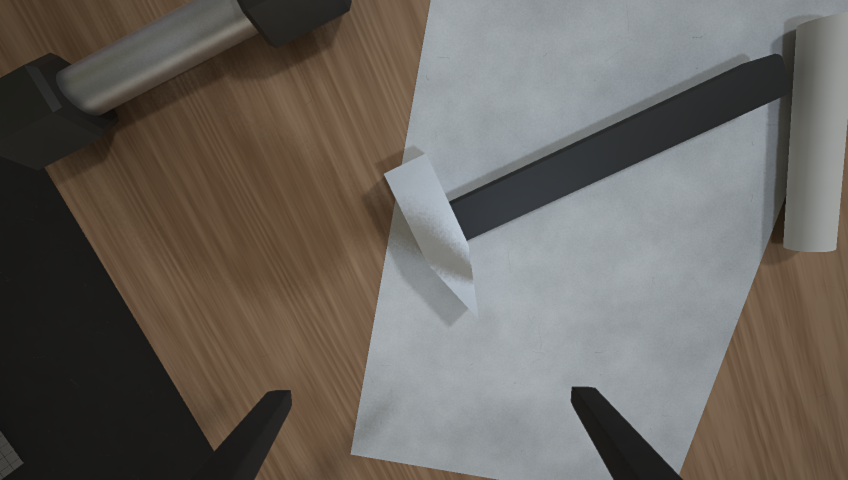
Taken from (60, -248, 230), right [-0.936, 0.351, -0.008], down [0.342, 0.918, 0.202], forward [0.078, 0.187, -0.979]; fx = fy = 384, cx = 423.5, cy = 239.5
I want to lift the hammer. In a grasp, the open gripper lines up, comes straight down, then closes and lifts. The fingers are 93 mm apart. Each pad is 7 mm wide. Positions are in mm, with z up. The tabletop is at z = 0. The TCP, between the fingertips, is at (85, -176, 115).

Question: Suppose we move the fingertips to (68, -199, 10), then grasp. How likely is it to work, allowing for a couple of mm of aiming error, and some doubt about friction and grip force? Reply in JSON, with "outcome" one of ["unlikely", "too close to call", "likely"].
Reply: {"outcome": "likely"}
